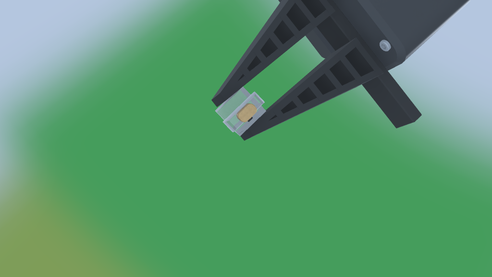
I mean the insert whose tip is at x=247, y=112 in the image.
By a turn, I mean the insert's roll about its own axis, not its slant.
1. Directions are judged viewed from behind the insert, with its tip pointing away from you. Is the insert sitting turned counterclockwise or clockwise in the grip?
Clockwise

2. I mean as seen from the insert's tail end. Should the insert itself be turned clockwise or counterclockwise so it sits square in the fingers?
Counterclockwise
